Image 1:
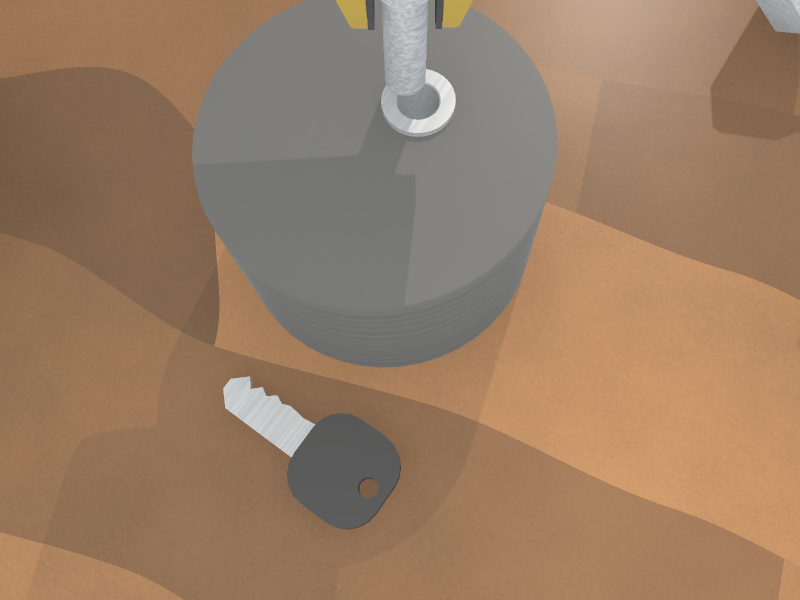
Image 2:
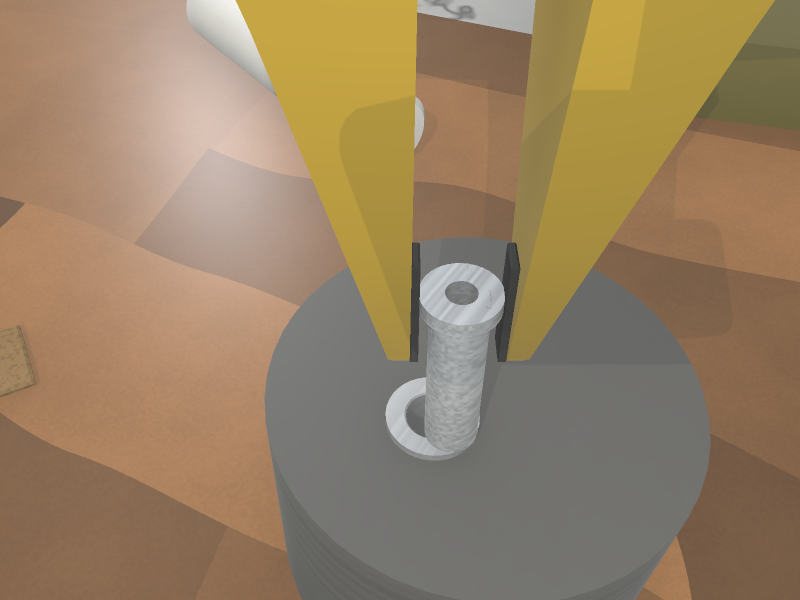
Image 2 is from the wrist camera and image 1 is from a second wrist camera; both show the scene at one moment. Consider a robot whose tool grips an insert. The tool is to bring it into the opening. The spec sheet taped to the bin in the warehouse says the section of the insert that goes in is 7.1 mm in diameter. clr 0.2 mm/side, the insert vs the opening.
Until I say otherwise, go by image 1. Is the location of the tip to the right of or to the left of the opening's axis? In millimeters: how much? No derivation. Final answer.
2 mm left
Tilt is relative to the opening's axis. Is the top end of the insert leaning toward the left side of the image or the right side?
Right side
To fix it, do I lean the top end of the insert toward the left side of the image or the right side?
Left side
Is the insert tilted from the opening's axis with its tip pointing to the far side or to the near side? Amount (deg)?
1 degree to the far side
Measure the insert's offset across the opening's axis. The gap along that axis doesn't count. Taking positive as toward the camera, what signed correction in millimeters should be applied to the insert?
+4 mm
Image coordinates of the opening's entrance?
[418, 100]
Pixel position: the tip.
[405, 78]
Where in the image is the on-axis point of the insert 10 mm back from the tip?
[405, 42]
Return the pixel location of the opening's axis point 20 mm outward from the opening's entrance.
[415, 25]
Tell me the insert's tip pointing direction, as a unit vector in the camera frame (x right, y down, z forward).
[0.01, 0.30, 0.95]
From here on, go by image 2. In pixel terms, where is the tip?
[450, 429]
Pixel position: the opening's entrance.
[432, 414]
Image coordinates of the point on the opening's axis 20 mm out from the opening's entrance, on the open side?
[443, 319]
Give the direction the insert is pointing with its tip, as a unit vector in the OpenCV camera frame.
[0.00, 0.69, 0.72]
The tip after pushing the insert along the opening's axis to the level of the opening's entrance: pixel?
[449, 436]
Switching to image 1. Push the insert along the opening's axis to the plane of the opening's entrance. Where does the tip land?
[405, 83]
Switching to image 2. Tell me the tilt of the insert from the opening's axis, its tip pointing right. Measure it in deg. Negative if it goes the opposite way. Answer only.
2
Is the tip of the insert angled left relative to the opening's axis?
No
